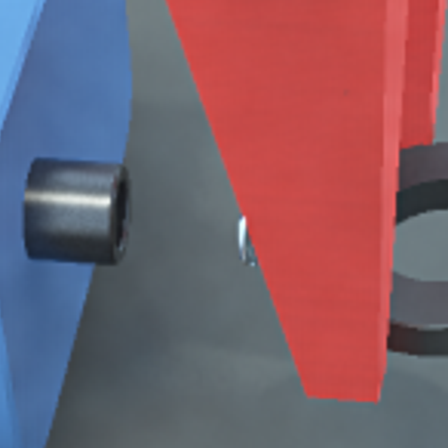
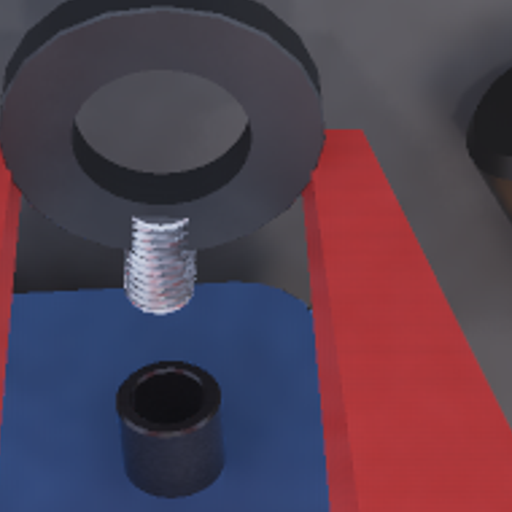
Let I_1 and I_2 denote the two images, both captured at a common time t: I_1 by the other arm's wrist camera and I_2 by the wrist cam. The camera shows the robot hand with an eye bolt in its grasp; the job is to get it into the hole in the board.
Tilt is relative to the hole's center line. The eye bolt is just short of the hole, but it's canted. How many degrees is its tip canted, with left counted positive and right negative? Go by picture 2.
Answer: +4°
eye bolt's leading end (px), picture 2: (159, 289)
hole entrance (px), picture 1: (121, 214)
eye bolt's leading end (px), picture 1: (246, 233)
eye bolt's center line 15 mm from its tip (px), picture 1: (368, 240)
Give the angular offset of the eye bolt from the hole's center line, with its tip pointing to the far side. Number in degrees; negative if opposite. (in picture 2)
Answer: 6
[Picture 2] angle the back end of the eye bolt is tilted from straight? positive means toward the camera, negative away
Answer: +6°
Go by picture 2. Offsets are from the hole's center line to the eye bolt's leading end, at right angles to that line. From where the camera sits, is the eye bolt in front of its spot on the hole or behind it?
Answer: behind
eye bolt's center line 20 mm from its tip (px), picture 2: (161, 156)
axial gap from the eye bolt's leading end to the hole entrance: 15.0 mm
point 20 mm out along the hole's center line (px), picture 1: (287, 226)
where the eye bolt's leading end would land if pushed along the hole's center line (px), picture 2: (168, 386)
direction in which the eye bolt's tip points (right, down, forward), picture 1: [-0.99, -0.06, 0.15]
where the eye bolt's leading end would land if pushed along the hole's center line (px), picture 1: (122, 225)
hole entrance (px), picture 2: (168, 395)
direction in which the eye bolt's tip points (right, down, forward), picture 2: [-0.01, 0.76, 0.65]
